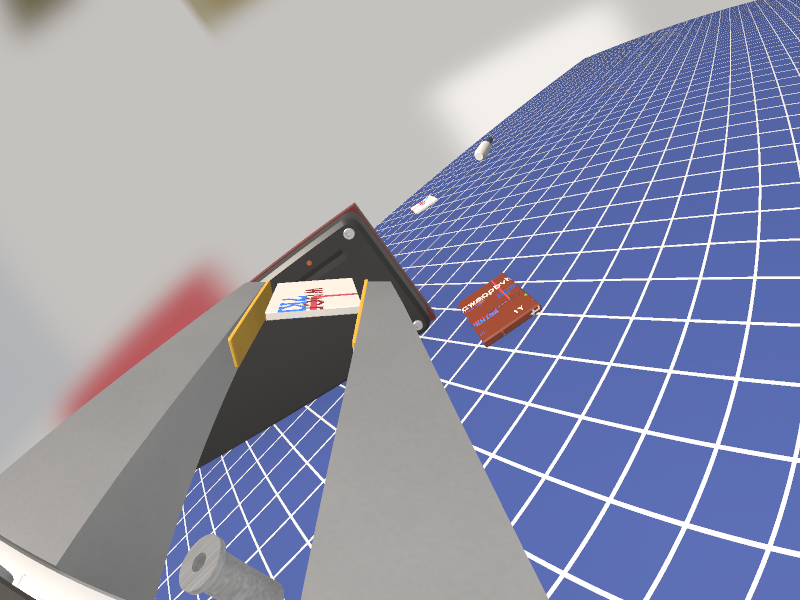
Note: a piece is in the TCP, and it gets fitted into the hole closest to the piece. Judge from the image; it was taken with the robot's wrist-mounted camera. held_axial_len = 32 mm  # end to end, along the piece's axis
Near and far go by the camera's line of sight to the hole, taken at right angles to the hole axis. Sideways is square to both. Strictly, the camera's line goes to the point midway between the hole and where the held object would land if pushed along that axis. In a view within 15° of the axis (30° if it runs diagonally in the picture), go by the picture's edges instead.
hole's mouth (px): (317, 272)
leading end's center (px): (315, 283)
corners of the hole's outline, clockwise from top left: (288, 287), (340, 249), (347, 258), (295, 295)
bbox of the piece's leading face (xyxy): [277, 277, 352, 289]
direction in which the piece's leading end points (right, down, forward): [-0.20, -0.26, 0.94]
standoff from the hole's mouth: 27.3 mm
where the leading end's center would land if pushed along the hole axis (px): (323, 258)
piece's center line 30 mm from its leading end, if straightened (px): (301, 325)
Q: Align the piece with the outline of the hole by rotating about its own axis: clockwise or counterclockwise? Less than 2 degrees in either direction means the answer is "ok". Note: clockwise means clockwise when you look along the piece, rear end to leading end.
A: counterclockwise
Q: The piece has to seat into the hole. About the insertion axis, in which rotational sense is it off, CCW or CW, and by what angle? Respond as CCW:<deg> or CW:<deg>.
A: CW:33.8
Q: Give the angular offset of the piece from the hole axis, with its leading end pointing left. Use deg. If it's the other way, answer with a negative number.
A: 3.5
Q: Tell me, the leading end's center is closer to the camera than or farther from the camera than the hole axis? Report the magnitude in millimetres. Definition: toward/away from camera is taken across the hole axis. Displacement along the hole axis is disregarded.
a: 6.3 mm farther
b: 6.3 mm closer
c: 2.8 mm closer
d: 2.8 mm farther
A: b
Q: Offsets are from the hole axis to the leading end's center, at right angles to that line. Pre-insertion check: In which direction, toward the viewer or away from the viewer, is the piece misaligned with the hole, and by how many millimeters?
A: Toward the viewer, 6.3 mm
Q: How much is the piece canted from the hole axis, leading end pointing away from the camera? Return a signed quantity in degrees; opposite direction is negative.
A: 9.1
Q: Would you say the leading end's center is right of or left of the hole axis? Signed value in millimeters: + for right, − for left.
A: 0.6
